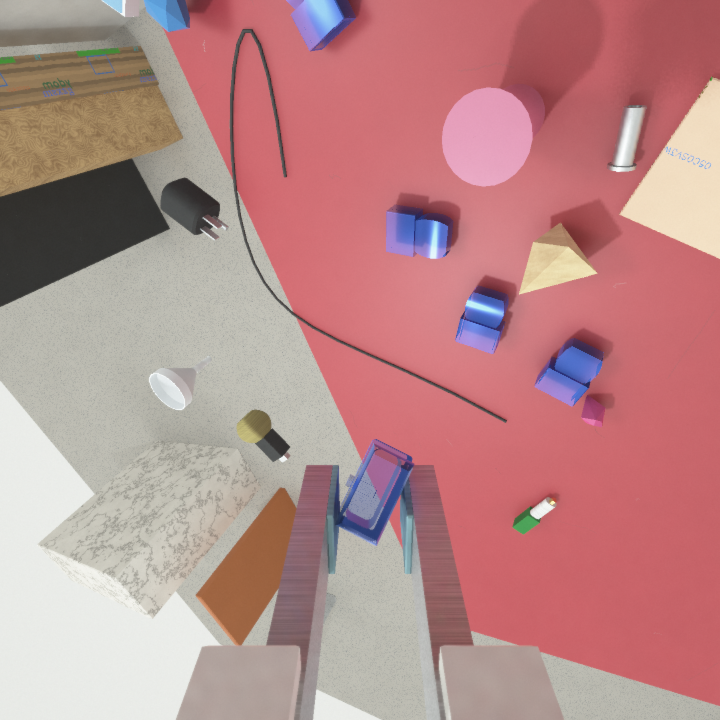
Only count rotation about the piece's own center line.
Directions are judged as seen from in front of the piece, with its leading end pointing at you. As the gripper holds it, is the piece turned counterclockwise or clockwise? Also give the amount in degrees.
Counterclockwise, 26 deg
